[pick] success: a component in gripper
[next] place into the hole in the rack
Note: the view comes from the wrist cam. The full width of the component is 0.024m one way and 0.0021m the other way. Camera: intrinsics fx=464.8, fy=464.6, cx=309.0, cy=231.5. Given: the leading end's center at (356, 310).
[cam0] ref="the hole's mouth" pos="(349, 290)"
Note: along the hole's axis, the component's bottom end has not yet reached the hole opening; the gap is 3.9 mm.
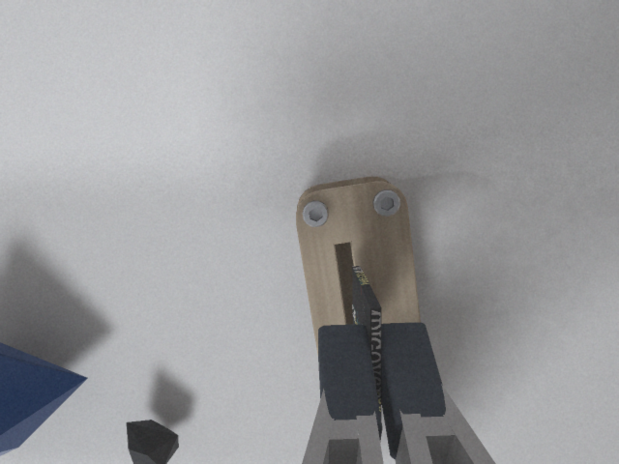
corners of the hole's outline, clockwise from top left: (334, 244), (350, 242), (363, 333), (348, 336)
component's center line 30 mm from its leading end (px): (374, 362)
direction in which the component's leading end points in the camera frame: [-0.02, -0.18, 0.98]
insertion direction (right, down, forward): [0.00, -0.22, 0.98]
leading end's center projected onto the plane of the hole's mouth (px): (355, 304)
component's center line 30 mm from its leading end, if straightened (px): (371, 368)

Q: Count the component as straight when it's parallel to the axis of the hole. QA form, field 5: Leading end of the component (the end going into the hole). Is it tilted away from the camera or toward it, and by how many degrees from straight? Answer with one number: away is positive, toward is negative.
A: 2.2°

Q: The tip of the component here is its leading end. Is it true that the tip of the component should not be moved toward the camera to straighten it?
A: No

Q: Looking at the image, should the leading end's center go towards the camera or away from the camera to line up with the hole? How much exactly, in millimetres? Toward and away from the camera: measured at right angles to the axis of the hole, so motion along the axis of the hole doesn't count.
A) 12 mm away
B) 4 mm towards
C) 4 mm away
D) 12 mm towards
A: B

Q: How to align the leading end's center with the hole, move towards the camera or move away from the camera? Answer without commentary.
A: towards

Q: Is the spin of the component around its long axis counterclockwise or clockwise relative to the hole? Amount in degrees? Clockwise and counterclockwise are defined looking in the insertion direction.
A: clockwise, 7.4 degrees

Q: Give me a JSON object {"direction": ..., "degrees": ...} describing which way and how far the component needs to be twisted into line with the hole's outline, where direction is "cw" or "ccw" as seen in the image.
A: {"direction": "ccw", "degrees": 7.4}

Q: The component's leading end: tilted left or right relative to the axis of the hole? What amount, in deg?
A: left, 1.6 degrees

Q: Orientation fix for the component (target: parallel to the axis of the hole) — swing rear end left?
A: yes

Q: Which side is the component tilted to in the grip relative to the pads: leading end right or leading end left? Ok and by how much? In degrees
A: 0.0 degrees
